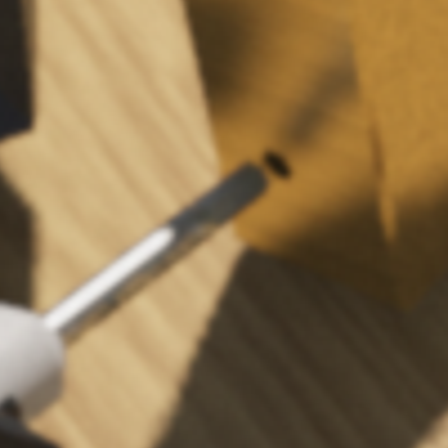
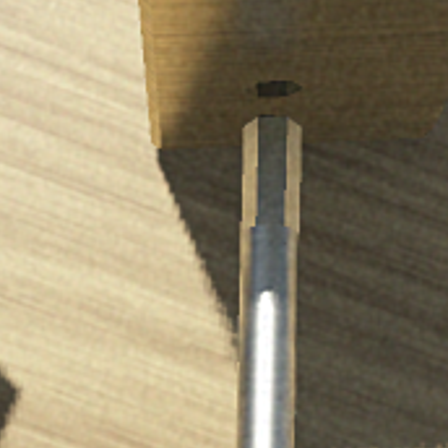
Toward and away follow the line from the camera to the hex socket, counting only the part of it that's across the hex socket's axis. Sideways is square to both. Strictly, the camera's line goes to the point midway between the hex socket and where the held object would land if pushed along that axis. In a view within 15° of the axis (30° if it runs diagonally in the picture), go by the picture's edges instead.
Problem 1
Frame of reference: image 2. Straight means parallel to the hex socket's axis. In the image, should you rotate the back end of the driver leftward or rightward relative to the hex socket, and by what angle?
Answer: Rightward, 4°
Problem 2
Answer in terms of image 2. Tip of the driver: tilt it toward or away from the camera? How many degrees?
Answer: Toward, 5°
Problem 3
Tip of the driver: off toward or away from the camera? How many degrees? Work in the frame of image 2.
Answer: Away, 5°
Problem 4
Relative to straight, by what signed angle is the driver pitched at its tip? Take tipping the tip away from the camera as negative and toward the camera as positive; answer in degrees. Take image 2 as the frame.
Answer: -5°
